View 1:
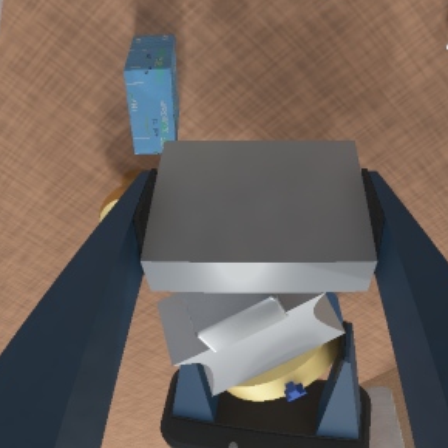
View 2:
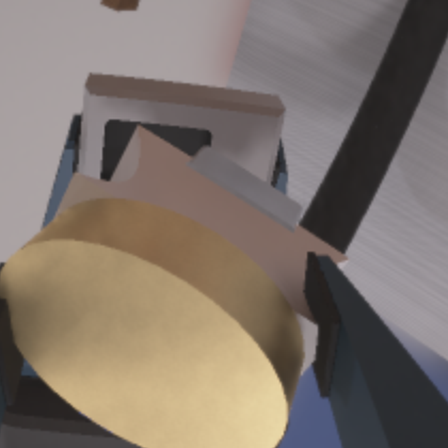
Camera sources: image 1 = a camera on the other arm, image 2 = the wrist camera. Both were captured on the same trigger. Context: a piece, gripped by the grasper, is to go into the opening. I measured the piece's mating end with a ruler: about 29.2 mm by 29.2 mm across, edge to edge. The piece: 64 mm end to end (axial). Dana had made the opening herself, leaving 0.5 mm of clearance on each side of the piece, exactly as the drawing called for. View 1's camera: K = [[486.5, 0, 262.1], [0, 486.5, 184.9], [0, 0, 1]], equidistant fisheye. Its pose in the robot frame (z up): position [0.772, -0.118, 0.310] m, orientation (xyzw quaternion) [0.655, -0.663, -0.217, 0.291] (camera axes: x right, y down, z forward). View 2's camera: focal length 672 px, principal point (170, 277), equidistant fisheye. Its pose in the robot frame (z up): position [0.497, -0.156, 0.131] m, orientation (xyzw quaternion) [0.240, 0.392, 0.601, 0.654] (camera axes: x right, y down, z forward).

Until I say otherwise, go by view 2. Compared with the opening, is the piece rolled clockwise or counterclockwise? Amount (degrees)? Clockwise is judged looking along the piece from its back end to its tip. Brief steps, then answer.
Across its tip, its midline runs from (181, 188) to (273, 247)
Matched to the opening, that would run from (176, 204) to (280, 232)
So it's rolled about 20° clockwise
Final answer: 20 degrees clockwise
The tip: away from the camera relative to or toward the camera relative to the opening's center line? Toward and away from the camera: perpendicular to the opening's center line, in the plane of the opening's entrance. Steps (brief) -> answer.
Tip at (227, 217), opening at (153, 173)
Gap along the axis ≈ 26.5 mm
Pushed straight in, it lands at (219, 176)
Its miss has a component of 9.0 px away from the camera
Scale that way ≈ 3.18 px/mm
Offset = 9.0 / 3.18 = 2.8 mm
Final answer: away
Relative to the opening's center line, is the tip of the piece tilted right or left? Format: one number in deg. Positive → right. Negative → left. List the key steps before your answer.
Tip at (227, 217)
50 mm back along its center line: (163, 319)
If it were straight, that would be at (249, 336)
The difference has a component of 85.0 px left
At about 5.24 px/mm, that's 85.0 / 5.24 = 16.2 mm
Its back end leans asin(16.2 / 50) = 19° that way, so its tip points right
Final answer: 19
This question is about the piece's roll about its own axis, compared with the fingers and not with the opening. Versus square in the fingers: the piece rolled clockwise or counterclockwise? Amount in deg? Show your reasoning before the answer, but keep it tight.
Across its tip, its midline runs from (181, 188) to (273, 247)
Square in the fingers, that would run from (175, 211) to (281, 224)
So it's rolled about 28° clockwise
Final answer: 28 degrees clockwise
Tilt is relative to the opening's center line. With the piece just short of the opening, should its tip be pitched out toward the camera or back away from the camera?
Out toward the camera
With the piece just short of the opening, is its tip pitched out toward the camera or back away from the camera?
Back away from the camera
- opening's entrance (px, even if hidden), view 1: (282, 237)
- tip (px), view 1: (221, 282)
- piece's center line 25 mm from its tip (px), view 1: (248, 315)
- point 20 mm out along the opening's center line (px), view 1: (280, 275)
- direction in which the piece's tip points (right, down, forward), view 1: [-0.33, -0.64, -0.69]
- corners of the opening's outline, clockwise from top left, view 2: (105, 118), (213, 130), (197, 225), (97, 214)
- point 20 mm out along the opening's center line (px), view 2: (152, 203)
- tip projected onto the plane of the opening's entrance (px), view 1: (215, 234)
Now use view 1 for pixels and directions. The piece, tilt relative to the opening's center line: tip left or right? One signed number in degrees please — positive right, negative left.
-19
